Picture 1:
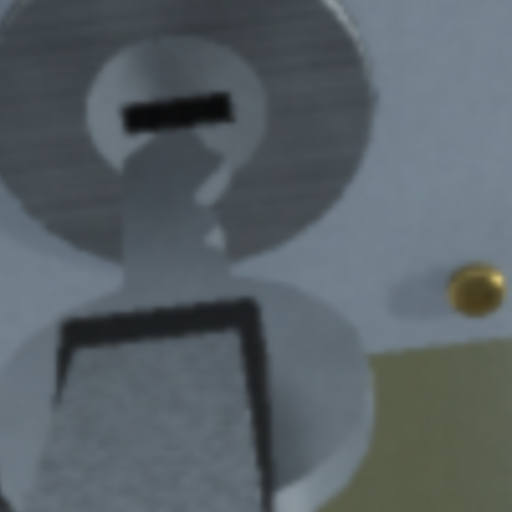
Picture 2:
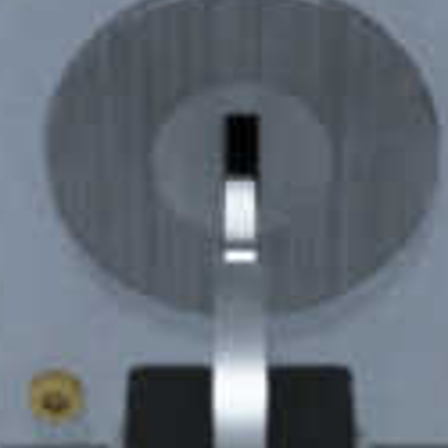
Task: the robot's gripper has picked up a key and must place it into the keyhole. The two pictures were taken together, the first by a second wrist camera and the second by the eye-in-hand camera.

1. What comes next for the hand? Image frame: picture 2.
It's lined up and straight, so push it straight in.
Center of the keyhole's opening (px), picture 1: (177, 113)
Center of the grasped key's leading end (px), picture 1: (177, 140)
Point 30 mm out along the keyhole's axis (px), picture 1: (177, 358)
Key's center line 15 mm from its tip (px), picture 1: (178, 259)
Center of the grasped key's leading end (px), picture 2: (239, 189)
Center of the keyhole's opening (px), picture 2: (241, 160)
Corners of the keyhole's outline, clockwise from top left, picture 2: (223, 113), (260, 113), (260, 206), (223, 206)
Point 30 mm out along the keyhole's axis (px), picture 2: (242, 402)
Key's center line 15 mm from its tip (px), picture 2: (239, 305)
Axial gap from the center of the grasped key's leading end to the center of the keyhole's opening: 4.0 mm
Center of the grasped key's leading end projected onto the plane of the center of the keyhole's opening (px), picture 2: (239, 160)
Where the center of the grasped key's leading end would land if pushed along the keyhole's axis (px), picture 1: (177, 111)
